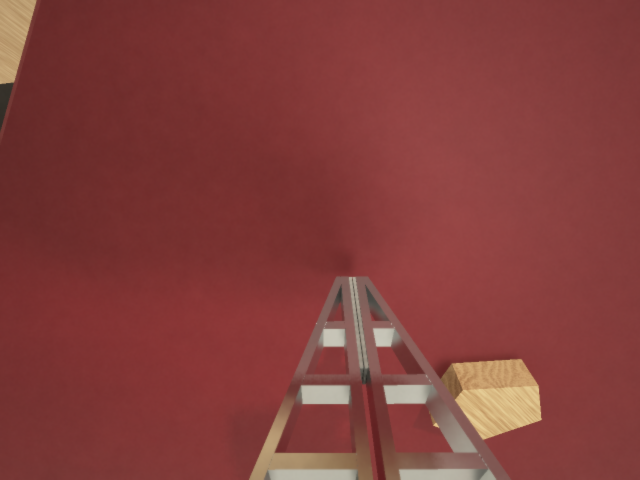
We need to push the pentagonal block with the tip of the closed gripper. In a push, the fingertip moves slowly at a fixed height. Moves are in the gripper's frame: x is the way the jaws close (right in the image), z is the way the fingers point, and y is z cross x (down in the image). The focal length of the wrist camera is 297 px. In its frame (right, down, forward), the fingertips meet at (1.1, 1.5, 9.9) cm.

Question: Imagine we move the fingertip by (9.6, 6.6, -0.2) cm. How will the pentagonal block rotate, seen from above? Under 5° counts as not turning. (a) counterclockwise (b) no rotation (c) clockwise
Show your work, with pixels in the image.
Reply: The push goes from (351, 284) to (555, 393).
In the image, it goes mostly right.
The center of mass is at (483, 400).
The push's line passes above the center of mass.
Pushing right, above the center of mass, turns it clockwise.
Answer: c
